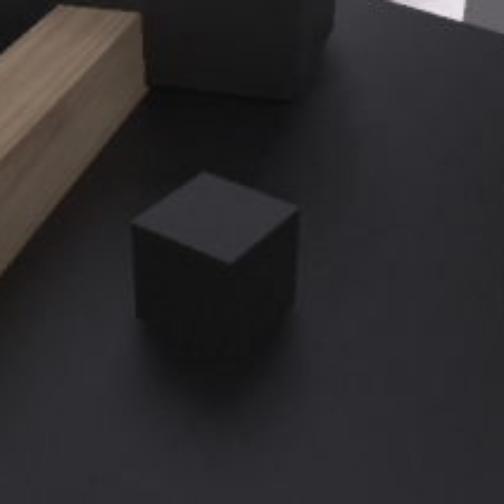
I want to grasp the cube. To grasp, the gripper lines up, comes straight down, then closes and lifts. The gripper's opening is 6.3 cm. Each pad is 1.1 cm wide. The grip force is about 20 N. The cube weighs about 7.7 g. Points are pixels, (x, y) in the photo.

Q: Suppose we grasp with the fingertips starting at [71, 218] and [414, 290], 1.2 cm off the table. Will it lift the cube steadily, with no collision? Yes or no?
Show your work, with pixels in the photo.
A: Way in: clear.
The fingers overlap it by 0.8 cm from their tips.
Width at the pads: 2.3 cm
Once gripped, the pads press on it about 5° from head-on.
Weight: about 7.7 g
Center of mass: [216, 263], 0.2 cm horizontally from the middle of where it's gripped
The pads can hold that.
Answer: Yes
